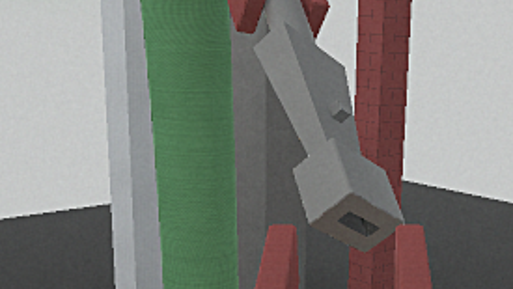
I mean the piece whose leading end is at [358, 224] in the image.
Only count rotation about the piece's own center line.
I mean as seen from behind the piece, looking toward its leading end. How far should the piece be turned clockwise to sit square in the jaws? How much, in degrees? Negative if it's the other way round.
+27

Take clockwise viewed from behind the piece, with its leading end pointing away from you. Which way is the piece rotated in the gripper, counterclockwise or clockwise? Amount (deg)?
27° counterclockwise

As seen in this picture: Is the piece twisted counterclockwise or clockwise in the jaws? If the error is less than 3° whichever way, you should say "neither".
Clockwise
